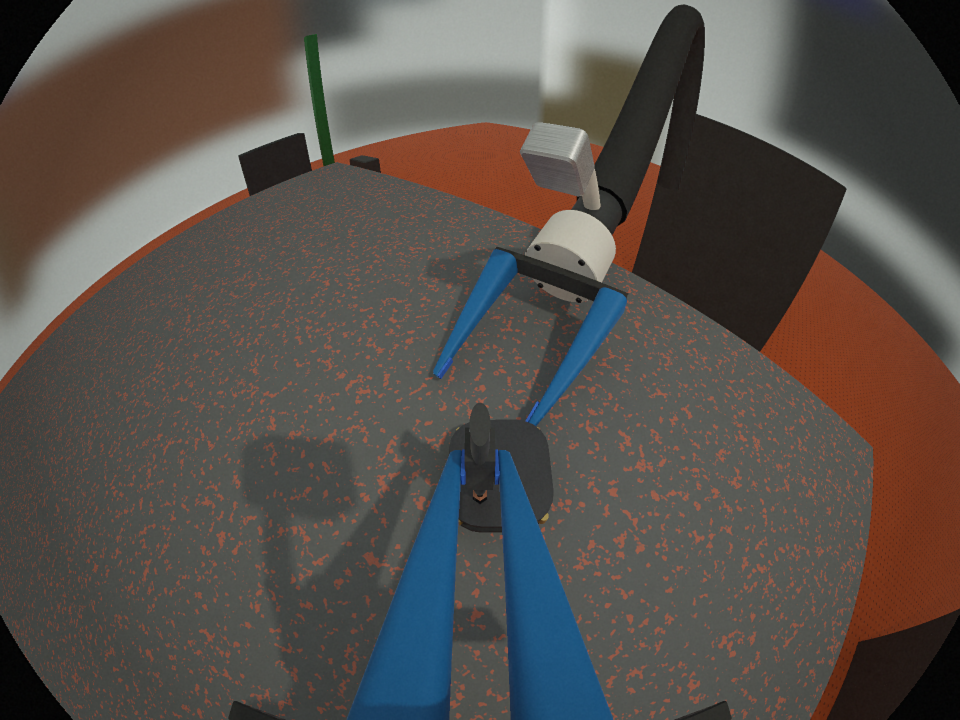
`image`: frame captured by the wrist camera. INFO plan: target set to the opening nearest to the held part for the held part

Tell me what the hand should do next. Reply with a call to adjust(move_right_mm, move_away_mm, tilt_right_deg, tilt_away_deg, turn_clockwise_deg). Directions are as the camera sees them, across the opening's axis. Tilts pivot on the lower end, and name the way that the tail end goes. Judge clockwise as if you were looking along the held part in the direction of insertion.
adjust(0.0, 0.0, 0, 0, 0)
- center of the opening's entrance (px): (480, 496)
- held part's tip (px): (480, 494)
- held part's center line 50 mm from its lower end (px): (479, 449)
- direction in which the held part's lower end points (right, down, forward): [0.00, 0.67, 0.74]
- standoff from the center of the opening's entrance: 4 mm
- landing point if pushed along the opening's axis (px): (480, 496)
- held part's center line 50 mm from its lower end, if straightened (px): (480, 449)
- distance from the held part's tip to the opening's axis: 0 mm
